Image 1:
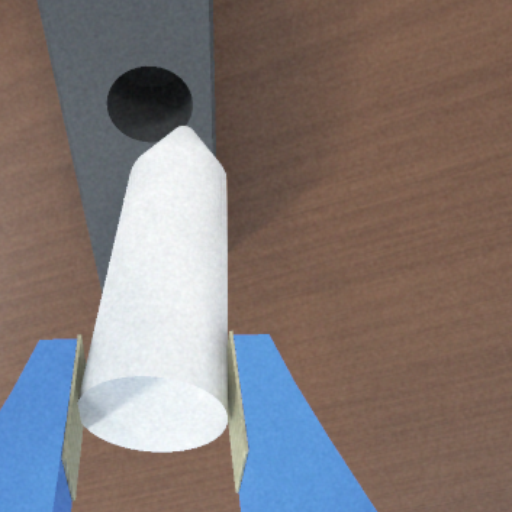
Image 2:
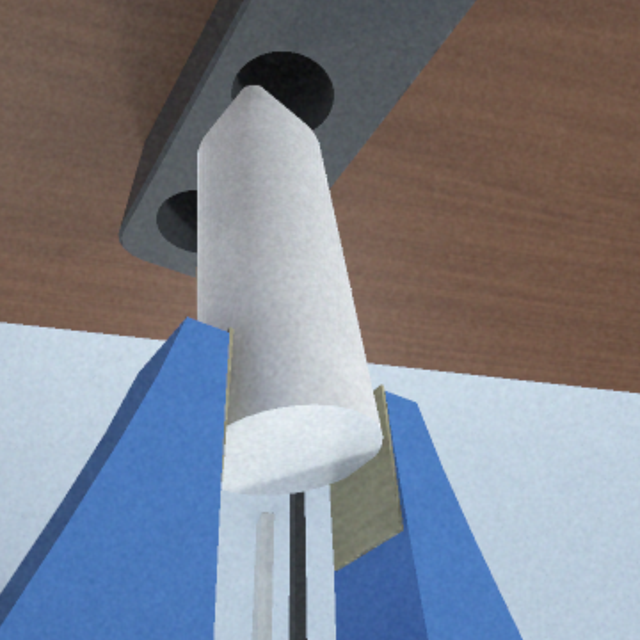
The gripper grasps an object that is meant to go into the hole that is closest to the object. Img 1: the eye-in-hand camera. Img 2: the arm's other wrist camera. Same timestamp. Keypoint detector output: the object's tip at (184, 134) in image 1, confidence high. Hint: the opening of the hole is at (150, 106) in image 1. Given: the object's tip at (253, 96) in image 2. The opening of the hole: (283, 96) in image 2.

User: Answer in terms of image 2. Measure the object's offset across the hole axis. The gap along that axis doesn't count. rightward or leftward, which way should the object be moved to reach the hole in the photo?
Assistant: rightward
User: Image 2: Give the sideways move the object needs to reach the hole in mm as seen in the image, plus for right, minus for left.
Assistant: +7.2 mm
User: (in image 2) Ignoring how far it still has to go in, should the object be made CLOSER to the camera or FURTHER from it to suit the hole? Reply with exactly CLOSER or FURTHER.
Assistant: FURTHER
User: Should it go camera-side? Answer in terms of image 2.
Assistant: No.
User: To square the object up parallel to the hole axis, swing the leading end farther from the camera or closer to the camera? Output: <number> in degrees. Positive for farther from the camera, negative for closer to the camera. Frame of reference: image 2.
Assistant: +1
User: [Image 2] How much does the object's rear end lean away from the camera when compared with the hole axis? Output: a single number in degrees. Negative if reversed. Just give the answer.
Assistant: +1
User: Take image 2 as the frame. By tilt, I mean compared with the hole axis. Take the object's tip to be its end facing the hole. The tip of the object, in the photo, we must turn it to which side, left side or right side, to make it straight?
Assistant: right
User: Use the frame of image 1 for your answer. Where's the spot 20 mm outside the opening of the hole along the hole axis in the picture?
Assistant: (149, 141)
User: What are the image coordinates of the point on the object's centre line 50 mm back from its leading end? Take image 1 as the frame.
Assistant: (169, 262)
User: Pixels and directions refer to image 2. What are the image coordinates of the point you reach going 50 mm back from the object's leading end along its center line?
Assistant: (270, 259)
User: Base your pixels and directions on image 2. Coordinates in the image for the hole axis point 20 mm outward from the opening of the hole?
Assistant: (282, 144)
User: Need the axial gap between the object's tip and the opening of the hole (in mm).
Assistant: 12.0 mm
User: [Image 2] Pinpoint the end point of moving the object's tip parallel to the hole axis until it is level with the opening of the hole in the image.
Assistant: (255, 69)
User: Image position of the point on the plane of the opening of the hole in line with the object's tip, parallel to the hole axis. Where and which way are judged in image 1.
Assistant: (182, 114)
